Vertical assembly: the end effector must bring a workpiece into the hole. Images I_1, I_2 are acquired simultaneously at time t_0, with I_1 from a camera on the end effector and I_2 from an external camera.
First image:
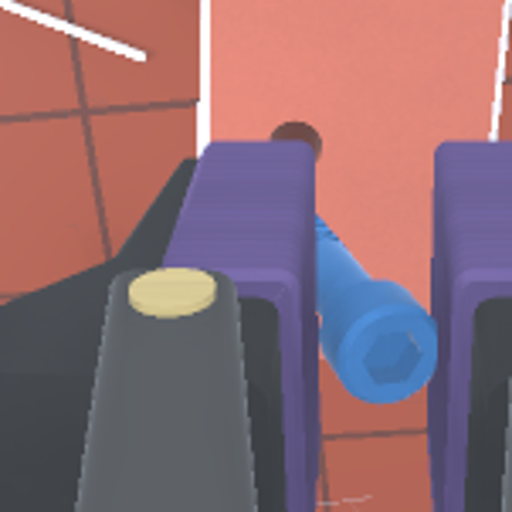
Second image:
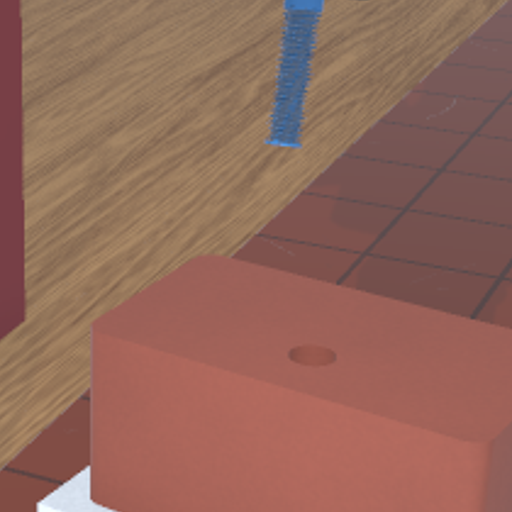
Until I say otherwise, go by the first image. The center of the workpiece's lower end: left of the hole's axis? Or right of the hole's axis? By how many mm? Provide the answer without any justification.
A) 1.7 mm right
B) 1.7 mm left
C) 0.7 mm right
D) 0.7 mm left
B
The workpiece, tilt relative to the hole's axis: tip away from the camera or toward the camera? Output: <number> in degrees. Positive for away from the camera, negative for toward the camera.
6
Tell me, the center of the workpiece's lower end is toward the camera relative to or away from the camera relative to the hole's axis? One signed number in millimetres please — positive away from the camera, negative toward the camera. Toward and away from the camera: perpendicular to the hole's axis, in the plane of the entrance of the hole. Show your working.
The first image: tip at [269, 198], hole at [295, 146]
The second image: tip at [283, 145], hole at [312, 355]
Let g be the gap along the axis, d the offset away from the first image's camera, and s the offset to the right in the first image
s ≈ -1.7 mm
In the first image it looks 5.1 mm out along the axis: 0.35 g + 0.94 d + 0.02 s = 5.1
In the second image it looks 26.4 mm out along the axis: 0.9 g - 0.24 d + 0.37 s = 26.4
Solving: g = 28.6 mm, d = -5.2 mm
Answer: -5.2
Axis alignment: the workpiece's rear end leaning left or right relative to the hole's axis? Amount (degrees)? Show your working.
Tip at [269, 198]
30 mm back along its center line: [375, 335]
If it were straight, that would be at [238, 362]
The difference has a component of 130.0 px right
At about 14.07 px/mm, that's 130.0 / 14.07 = 9.2 mm
Its rear end leans asin(9.2 / 30) = 18° that way, so its tip points left
Answer: 18 degrees right
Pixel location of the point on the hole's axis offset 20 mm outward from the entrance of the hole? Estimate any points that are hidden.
[284, 215]
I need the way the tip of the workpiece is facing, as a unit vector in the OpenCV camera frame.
[-0.32, -0.35, 0.88]
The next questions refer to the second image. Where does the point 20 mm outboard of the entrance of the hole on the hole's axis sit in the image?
[322, 215]
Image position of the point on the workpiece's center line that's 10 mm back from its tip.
[294, 66]
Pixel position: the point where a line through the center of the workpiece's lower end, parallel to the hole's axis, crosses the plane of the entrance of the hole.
[271, 348]
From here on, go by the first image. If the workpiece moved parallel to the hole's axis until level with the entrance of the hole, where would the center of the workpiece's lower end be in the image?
[288, 101]
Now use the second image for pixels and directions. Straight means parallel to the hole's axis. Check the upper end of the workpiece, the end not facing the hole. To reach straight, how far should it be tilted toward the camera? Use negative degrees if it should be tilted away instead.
18°
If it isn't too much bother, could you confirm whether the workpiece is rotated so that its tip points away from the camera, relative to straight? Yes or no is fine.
No
